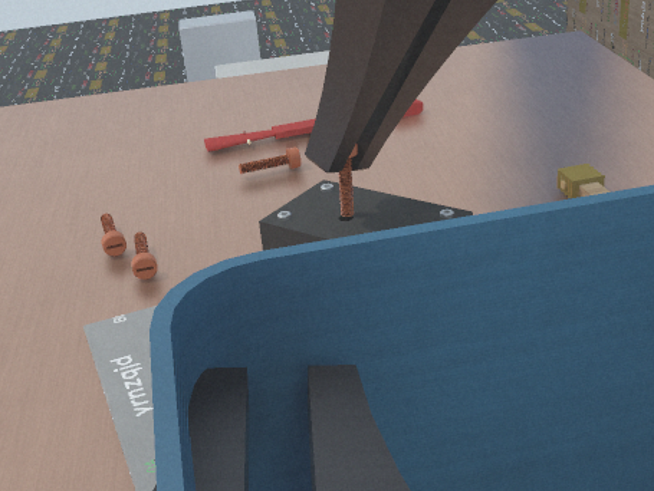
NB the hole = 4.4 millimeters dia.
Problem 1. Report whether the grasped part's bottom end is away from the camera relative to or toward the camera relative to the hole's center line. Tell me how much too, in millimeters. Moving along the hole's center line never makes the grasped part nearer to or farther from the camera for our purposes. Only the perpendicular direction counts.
Away, 1.8 mm

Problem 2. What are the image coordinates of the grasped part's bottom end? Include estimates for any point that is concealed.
[347, 214]

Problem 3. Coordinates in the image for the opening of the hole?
[346, 218]

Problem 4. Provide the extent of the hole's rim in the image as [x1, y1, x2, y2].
[338, 214, 353, 221]

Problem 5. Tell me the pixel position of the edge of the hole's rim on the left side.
[338, 218]

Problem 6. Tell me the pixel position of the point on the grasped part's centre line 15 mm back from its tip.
[344, 166]

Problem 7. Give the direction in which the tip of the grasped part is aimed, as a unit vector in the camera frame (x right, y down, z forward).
[0.08, 0.90, 0.44]

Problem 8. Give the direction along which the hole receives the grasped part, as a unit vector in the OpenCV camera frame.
[0.10, 0.87, 0.48]

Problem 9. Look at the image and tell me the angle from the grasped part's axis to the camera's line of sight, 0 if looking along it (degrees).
67°

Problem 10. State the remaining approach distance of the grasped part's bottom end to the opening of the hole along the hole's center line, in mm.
0.3 mm

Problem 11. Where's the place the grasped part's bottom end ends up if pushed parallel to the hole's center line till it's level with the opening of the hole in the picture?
[347, 215]

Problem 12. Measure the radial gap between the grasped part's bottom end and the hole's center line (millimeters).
1.9 mm
